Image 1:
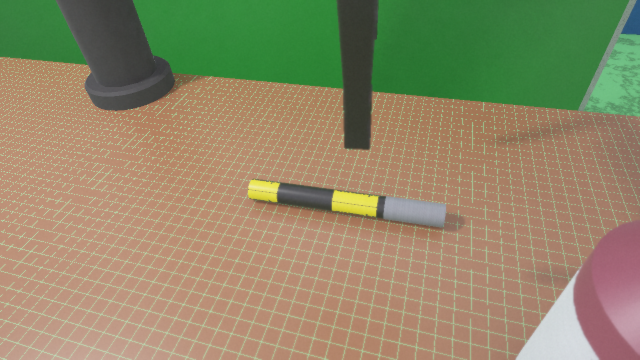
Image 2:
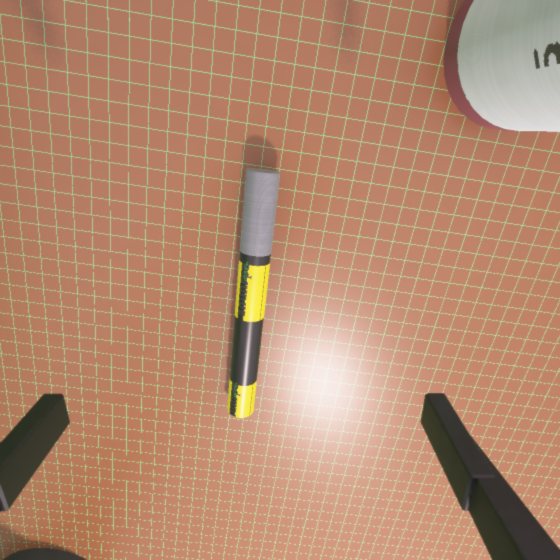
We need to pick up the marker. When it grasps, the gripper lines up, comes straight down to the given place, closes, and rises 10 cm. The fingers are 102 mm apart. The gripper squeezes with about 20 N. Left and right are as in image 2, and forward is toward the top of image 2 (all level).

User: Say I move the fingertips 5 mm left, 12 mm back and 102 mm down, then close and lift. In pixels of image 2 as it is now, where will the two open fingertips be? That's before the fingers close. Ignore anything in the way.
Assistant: (157, 299) and (345, 299)

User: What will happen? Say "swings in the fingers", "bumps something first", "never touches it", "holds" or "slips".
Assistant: holds

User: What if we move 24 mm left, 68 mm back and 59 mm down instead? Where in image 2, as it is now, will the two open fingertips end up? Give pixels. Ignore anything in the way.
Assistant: (108, 439) and (314, 438)

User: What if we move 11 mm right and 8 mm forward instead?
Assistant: (99, 384) and (463, 384)

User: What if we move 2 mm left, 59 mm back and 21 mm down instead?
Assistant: (119, 493) and (377, 493)

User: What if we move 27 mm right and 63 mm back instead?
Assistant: (181, 554) and (474, 554)

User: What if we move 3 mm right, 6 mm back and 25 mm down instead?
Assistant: (116, 373) and (404, 373)
